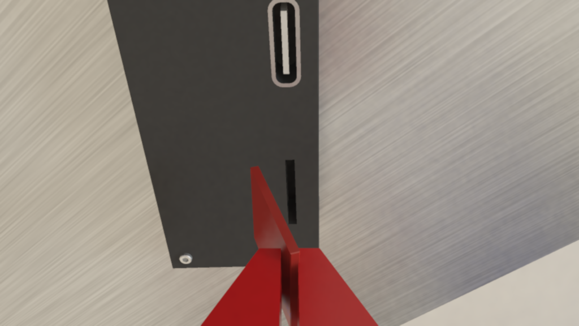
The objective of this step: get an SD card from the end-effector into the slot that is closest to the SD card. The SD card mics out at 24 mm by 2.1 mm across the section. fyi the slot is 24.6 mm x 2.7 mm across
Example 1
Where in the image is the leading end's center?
(255, 203)
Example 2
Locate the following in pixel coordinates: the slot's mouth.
(291, 193)
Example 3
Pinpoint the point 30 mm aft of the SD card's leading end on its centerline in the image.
(291, 286)
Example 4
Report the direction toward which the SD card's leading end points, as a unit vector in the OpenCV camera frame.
[-0.32, -0.54, 0.78]
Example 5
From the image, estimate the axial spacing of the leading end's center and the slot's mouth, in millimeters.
15 mm
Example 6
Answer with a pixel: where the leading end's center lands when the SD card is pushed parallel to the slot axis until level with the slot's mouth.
(258, 170)
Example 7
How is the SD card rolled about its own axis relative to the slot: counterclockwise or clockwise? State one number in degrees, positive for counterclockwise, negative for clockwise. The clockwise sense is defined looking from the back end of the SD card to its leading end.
-2.0
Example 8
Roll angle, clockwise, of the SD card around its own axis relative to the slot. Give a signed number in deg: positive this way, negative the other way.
2.0
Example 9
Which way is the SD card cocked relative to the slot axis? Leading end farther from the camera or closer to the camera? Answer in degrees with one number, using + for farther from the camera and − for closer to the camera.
1.1
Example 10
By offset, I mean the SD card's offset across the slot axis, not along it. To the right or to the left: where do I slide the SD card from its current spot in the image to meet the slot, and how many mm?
To the right, 10 mm
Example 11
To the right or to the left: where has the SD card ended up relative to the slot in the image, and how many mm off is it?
To the left, 10 mm
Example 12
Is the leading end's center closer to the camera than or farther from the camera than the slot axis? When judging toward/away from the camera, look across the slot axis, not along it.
Closer
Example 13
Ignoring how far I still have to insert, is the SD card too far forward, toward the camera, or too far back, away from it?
It's too far forward.
